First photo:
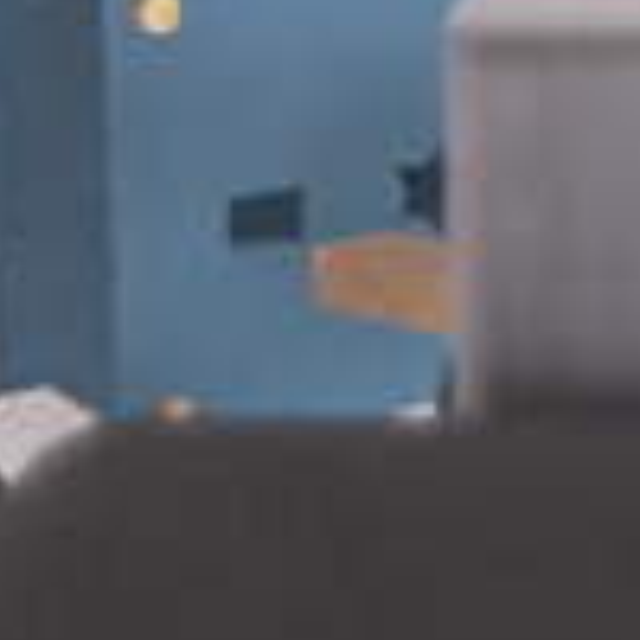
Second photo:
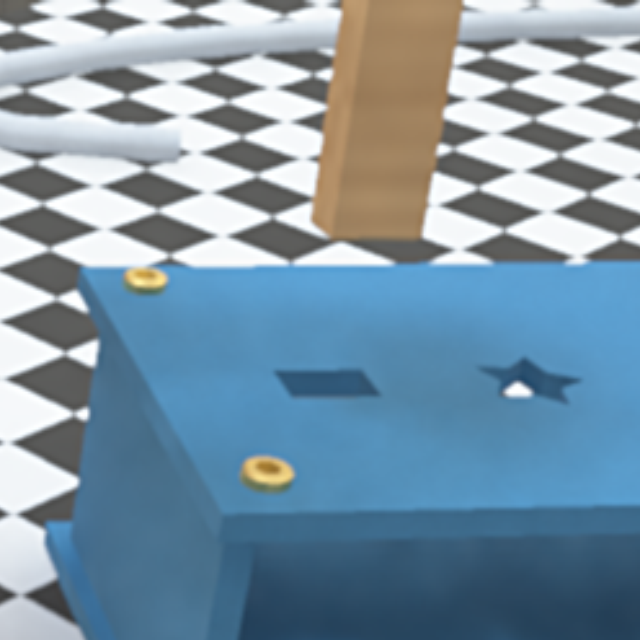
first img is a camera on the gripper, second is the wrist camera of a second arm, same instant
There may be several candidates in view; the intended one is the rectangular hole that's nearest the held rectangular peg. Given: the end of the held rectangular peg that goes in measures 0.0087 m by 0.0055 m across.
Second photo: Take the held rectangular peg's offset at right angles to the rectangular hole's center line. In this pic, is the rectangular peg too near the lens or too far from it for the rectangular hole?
Too near
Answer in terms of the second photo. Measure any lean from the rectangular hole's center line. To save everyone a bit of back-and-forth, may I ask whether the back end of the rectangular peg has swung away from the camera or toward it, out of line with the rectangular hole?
Away
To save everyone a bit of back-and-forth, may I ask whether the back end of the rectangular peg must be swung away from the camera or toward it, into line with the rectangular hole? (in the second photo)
Toward
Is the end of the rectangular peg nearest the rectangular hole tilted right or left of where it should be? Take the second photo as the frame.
right
